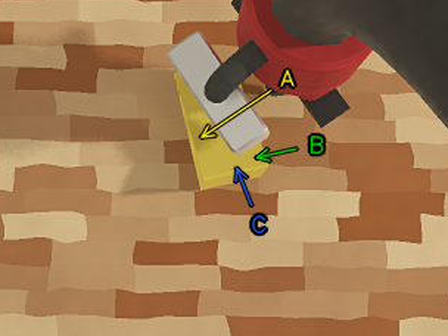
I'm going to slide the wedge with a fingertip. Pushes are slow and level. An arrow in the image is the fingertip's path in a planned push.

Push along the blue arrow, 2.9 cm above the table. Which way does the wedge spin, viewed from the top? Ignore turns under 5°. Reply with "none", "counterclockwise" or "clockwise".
none
